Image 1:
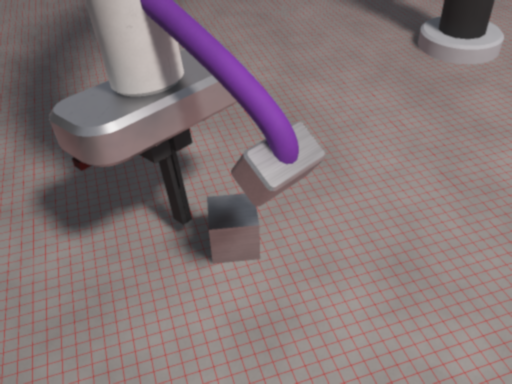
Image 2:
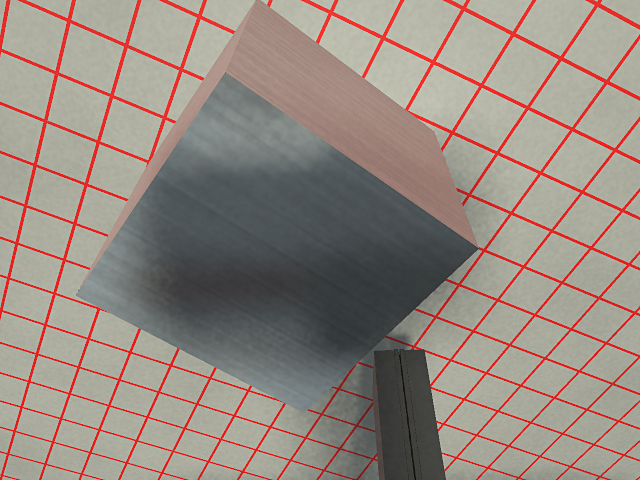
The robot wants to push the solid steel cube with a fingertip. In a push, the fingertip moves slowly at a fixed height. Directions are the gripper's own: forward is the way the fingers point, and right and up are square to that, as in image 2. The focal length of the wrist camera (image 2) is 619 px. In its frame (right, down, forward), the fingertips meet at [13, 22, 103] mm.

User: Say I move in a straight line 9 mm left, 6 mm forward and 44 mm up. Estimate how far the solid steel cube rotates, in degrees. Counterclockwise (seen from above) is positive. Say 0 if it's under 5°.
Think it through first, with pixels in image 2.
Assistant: The push goes from [397, 370] to [341, 117].
In image 2, it goes mostly up.
The center of mass is at [280, 201]. Projected to the push's height, it's at [281, 192].
The push's line passes right of the center of mass.
Pushing up, right of the center of mass, turns it counterclockwise.
Answer: 39

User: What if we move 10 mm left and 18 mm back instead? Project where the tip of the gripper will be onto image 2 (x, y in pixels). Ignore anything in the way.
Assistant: [339, 469]

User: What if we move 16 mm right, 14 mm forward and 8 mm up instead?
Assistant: [483, 277]
